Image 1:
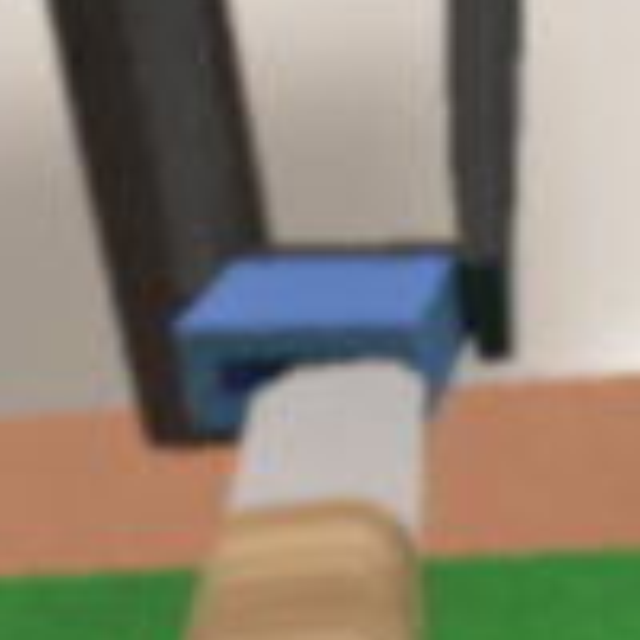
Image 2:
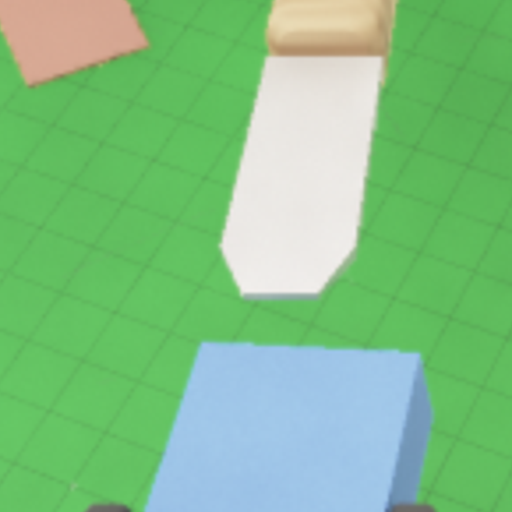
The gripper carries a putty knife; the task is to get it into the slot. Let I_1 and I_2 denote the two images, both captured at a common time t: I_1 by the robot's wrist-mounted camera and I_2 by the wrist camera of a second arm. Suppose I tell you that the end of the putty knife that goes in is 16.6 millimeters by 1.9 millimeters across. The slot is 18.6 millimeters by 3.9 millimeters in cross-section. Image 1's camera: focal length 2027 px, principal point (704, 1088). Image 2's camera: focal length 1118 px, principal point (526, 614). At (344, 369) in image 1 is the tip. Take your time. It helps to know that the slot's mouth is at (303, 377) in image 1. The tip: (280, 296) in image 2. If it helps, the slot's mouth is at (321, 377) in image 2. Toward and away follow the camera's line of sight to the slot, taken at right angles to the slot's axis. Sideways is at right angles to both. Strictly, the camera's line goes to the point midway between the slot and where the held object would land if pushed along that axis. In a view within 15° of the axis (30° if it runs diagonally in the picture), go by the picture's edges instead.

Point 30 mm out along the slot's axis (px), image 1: (244, 463)
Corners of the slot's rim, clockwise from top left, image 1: (214, 360), (388, 356), (392, 394), (219, 397)
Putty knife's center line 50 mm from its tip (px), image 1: (316, 574)
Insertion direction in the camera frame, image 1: [0.02, -0.56, 0.83]
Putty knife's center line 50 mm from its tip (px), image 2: (326, 58)
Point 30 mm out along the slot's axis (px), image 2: (368, 199)
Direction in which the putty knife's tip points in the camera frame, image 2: [-0.01, 0.84, -0.54]
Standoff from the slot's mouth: 0.009 m
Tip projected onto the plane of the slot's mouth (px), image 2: (262, 356)
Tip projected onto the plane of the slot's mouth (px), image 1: (359, 345)
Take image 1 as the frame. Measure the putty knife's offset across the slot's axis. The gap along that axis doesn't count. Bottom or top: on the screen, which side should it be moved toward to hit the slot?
bottom
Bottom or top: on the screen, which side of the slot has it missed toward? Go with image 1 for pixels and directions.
top
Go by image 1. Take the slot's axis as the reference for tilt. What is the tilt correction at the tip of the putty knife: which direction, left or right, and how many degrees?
Right, 7°
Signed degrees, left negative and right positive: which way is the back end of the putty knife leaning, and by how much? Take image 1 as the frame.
+7°
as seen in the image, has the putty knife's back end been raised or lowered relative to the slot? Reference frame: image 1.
it's been lowered.
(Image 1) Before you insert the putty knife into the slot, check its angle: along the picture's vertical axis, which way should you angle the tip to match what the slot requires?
Down
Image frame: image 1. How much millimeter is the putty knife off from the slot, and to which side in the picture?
6 mm to the right
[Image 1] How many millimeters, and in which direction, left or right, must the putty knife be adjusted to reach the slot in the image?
6 mm, left
